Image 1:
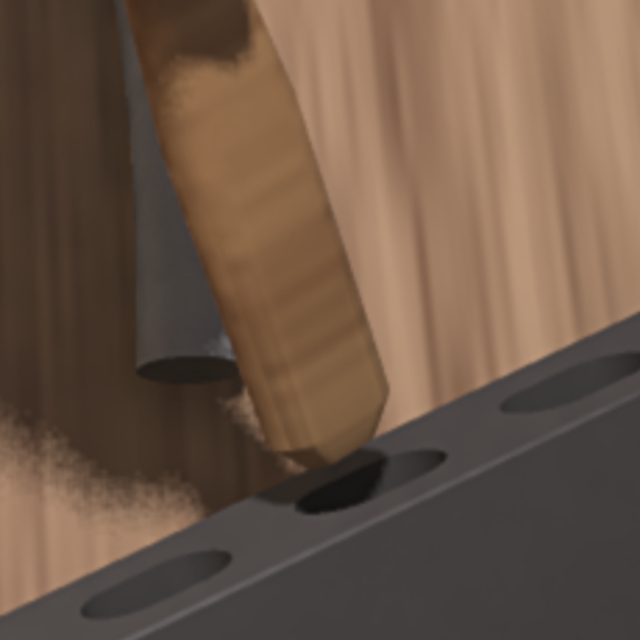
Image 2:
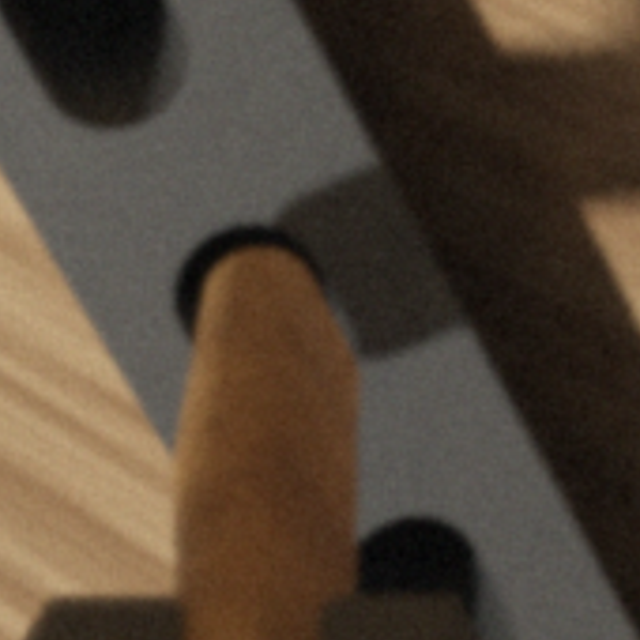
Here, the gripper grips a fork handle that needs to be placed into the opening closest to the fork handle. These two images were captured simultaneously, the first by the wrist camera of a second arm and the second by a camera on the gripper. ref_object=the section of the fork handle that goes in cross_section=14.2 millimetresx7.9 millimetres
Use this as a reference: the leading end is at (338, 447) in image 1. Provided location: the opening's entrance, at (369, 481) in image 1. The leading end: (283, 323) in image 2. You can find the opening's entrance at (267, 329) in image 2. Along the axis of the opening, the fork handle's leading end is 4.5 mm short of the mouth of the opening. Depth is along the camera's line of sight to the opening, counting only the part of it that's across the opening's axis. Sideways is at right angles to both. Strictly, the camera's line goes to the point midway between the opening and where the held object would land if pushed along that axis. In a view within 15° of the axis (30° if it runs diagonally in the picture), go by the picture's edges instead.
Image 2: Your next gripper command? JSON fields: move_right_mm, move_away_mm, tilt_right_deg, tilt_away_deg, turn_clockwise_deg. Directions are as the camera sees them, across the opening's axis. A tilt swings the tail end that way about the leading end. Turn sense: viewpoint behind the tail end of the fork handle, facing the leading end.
{"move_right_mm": -1.2, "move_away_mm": 1.7, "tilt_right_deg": 9, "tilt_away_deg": 6, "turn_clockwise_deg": -1}
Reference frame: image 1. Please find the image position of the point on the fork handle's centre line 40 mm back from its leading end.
(219, 100)
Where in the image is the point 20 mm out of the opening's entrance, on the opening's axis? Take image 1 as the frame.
(318, 305)
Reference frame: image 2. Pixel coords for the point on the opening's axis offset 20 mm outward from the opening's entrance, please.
(312, 434)
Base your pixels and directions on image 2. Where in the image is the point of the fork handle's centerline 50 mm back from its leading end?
(256, 607)
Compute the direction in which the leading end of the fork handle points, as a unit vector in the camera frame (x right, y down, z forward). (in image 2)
[0.00, -0.26, 0.96]
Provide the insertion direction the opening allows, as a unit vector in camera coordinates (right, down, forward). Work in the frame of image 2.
[-0.18, -0.30, 0.94]
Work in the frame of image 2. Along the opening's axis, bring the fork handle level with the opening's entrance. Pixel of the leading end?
(274, 301)
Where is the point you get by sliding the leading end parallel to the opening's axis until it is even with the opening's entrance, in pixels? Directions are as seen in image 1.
(349, 486)
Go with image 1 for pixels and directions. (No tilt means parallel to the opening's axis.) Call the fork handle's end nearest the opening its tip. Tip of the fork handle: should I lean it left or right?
Left.
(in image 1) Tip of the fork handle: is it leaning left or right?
Right.
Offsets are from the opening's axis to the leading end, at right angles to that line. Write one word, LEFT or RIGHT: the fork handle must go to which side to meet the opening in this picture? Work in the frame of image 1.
RIGHT
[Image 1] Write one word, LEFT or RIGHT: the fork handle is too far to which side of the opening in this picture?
LEFT
